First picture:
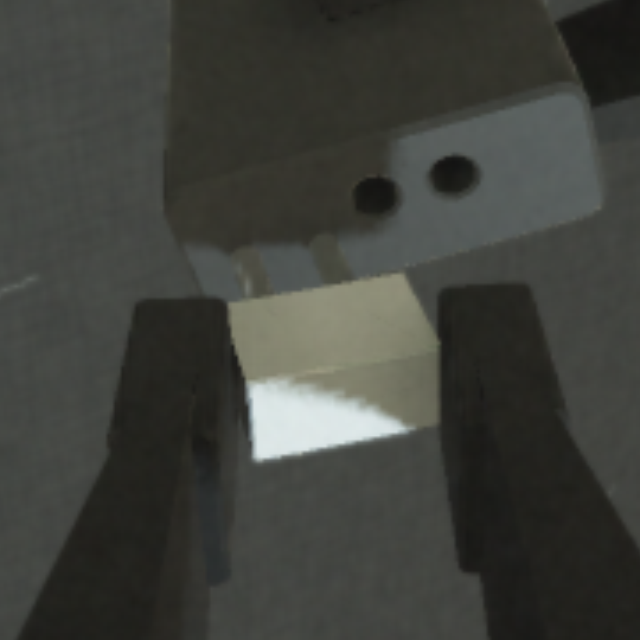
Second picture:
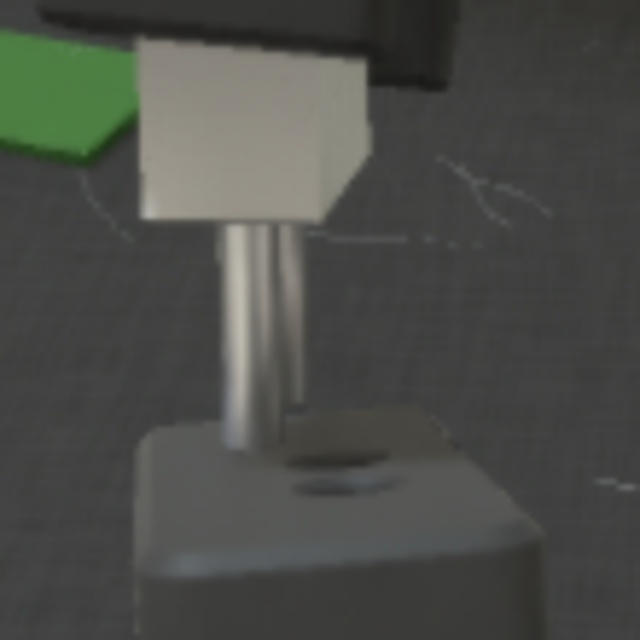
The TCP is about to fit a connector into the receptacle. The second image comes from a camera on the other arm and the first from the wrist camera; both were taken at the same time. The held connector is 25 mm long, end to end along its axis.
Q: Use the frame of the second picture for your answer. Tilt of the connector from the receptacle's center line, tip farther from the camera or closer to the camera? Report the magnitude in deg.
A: 10.3 degrees farther
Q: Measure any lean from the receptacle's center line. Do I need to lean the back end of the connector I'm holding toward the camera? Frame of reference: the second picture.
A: No.
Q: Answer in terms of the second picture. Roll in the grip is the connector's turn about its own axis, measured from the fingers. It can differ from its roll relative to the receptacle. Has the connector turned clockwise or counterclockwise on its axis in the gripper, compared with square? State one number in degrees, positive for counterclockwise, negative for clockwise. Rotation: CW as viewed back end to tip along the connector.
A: 0.3
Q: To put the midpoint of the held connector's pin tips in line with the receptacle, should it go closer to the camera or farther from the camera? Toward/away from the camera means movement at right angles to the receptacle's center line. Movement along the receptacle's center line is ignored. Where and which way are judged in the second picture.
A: closer
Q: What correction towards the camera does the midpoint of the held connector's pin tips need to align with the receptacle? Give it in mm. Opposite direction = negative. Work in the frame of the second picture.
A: 14.1
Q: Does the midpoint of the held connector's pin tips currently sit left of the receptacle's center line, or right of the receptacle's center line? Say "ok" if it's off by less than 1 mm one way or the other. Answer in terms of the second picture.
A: left
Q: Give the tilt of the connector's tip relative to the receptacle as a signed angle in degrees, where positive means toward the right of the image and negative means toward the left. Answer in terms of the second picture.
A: -3.2°
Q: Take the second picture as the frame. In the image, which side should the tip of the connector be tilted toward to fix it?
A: Right
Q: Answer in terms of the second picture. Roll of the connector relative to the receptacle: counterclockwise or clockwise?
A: clockwise
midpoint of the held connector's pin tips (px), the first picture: (284, 253)
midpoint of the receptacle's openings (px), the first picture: (414, 188)
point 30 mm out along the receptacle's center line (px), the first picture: (461, 400)
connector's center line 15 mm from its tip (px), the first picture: (319, 339)
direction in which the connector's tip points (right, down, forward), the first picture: [-0.22, -0.39, 0.89]
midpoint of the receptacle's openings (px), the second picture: (343, 472)
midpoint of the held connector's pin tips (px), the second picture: (268, 419)
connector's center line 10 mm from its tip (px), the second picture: (263, 242)
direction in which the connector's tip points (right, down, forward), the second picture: [0.02, 0.96, 0.29]
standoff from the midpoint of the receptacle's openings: 1.1 mm
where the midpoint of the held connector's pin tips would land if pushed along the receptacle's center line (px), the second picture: (269, 438)
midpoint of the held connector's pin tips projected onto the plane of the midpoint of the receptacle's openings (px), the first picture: (284, 246)
